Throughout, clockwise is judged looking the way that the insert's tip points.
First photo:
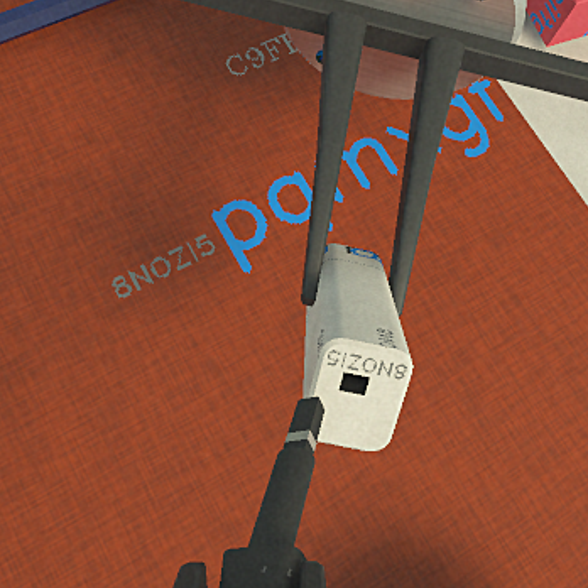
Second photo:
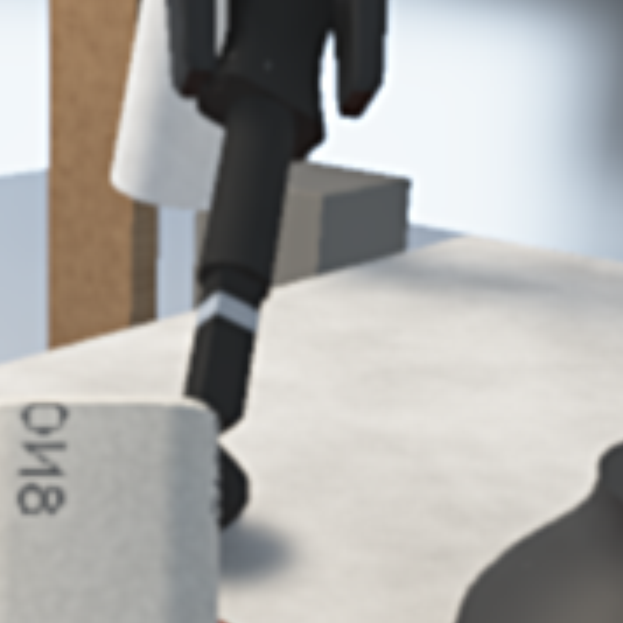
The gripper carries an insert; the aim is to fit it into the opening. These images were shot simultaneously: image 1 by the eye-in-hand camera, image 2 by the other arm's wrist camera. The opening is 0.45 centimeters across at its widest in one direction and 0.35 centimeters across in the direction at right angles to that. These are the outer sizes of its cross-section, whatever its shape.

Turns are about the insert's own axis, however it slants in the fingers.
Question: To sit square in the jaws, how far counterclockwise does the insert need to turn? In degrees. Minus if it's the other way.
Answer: -21
